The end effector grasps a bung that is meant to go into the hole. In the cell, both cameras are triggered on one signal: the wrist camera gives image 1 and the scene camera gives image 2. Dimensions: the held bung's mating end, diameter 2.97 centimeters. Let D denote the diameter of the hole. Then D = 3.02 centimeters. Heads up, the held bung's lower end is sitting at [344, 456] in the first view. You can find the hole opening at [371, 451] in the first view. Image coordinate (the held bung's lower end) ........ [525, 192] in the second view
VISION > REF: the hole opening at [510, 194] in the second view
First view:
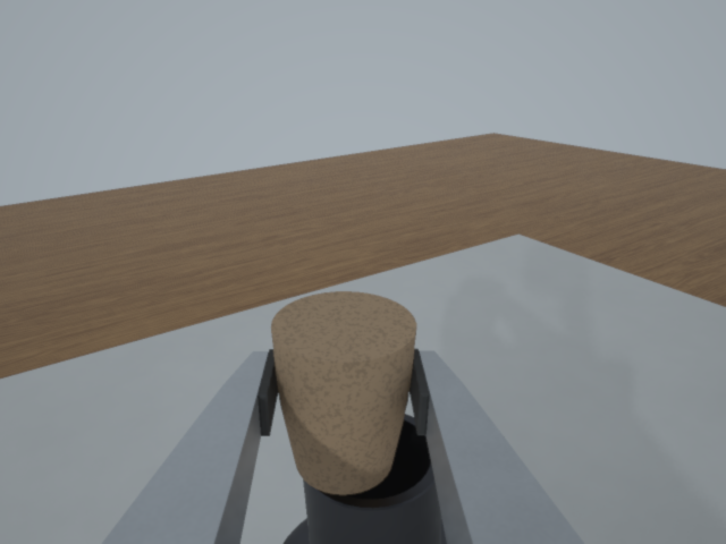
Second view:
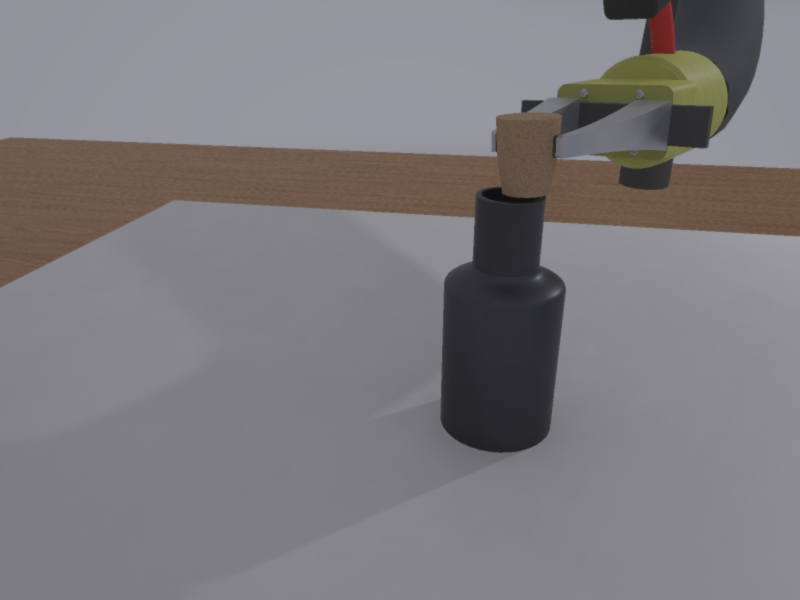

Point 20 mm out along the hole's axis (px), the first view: [369, 386]
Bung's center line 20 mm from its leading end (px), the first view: [344, 388]
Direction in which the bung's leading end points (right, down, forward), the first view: [-0.02, 0.92, 0.40]
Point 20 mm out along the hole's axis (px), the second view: [513, 155]
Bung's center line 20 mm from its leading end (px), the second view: [527, 152]
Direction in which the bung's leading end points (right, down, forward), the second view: [0.04, 0.92, 0.38]
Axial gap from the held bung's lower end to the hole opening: 0.18 cm
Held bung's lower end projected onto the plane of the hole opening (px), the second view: [525, 195]
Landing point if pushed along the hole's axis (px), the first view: [344, 462]
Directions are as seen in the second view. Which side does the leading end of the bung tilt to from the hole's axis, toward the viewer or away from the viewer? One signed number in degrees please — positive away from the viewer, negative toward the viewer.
-1
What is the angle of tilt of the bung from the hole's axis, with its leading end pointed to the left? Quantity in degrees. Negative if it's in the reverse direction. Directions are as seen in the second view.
-2
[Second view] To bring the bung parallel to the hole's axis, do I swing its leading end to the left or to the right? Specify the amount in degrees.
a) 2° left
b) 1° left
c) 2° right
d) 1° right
a
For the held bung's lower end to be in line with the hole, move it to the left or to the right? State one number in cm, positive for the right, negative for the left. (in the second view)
-0.75
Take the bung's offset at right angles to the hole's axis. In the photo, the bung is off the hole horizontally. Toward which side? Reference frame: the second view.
The right side
